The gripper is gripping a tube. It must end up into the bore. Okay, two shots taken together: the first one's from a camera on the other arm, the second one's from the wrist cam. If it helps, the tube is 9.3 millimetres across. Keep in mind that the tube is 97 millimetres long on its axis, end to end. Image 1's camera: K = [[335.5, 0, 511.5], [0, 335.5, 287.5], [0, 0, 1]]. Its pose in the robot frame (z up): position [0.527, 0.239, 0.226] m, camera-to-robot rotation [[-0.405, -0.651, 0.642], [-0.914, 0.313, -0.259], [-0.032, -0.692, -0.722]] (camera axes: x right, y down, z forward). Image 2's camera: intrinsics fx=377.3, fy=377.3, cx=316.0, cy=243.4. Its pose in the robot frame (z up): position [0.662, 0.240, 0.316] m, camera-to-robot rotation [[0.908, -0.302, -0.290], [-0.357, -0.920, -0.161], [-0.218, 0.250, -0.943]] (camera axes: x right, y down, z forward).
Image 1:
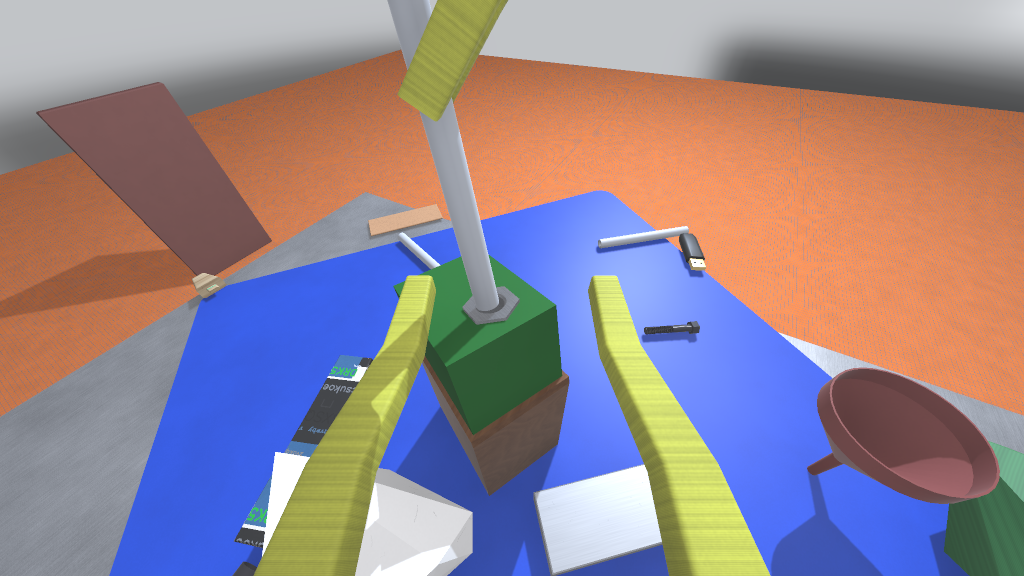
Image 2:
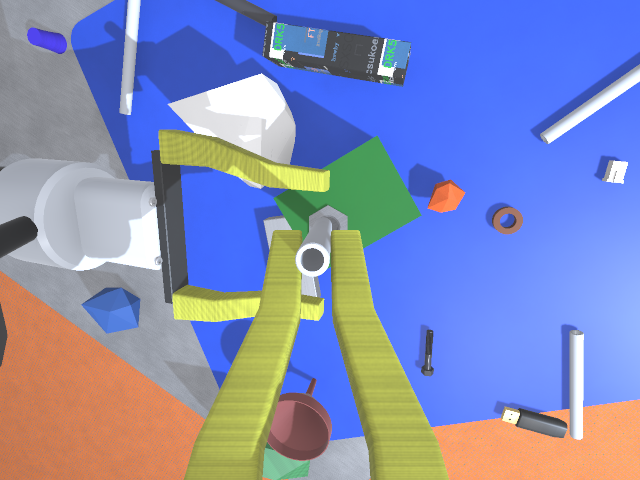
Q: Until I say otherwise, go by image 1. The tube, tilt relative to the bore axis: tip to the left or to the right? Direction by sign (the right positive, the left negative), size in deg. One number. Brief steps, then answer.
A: Tip at [487, 303]
50 mm back along its center line: [454, 176]
If it were straight, that would be at [456, 176]
The difference has a component of 2.3 px to the left
At about 3.32 px/mm, that's 2.3 / 3.32 = 0.7 mm
Its tail end leans asin(0.7 / 50) = 1° that way, so its tip points to the right
Answer: +1
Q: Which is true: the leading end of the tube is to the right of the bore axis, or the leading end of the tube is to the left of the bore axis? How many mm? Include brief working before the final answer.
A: Tip at [487, 303], bore at [490, 303]
Gap along the axis ≈ 2.2 mm
Pushed straight in, it lands at [488, 307]
Its miss has a component of 3.3 px to the left
Scale that way ≈ 2.52 px/mm
Offset = 3.3 / 2.52 = 1.3 mm
Answer: 1.3 mm left
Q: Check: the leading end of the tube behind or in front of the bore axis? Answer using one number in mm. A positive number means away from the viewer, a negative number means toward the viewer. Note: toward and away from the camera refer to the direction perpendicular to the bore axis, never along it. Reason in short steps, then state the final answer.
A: Tip at [487, 303], bore at [490, 303]
Gap along the axis ≈ 2.2 mm
Pushed straight in, it lands at [488, 307]
Its miss has a component of 3.7 px toward the viewer
Scale that way ≈ 1.56 px/mm
Offset = 3.7 / 1.56 = 2.4 mm
Answer: -2.4
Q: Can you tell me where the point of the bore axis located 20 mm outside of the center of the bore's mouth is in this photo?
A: [480, 260]
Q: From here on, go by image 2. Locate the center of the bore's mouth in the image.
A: [328, 227]
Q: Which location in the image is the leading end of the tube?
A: [323, 226]
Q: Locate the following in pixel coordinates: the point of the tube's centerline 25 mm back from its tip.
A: [321, 231]
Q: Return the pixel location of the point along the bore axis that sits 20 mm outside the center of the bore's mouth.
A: [327, 232]
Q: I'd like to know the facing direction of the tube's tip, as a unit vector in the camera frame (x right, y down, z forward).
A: [0.05, -0.14, 0.99]
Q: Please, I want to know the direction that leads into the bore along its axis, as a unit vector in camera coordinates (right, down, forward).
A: [0.05, -0.15, 0.99]
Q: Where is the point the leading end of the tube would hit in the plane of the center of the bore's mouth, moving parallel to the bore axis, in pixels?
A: [323, 225]
